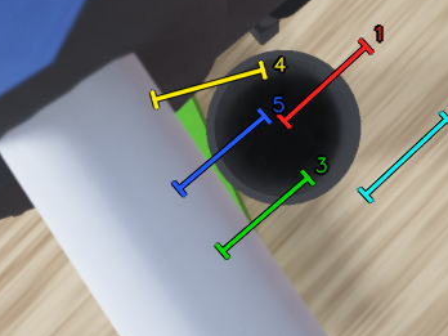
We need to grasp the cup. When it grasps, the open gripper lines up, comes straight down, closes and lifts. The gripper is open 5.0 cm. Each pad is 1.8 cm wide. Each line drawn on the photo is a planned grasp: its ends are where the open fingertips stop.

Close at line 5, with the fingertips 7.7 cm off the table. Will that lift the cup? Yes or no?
Yes
